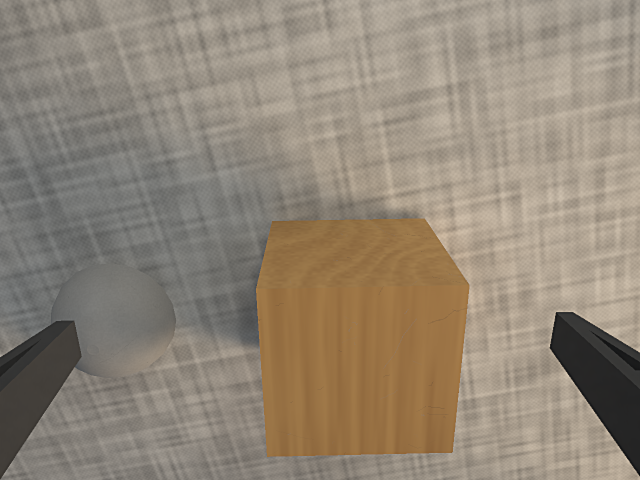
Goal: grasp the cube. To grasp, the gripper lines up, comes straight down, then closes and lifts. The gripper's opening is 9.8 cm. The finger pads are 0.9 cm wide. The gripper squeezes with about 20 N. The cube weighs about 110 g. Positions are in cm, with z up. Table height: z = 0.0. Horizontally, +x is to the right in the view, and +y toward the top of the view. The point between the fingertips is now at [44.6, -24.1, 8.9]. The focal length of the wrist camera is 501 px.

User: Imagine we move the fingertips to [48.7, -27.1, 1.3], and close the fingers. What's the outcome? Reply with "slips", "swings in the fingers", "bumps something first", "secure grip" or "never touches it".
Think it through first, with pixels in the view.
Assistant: Open fingertips: [293, 298] and [557, 294]
Their height above the table: 1.3 cm
Way in: a finger hits the cube at [275, 357].
Answer: bumps something first

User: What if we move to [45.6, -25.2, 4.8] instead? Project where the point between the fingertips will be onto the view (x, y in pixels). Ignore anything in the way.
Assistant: [350, 293]

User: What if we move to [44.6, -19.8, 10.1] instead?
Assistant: [316, 134]

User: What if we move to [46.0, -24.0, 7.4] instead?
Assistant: [375, 299]
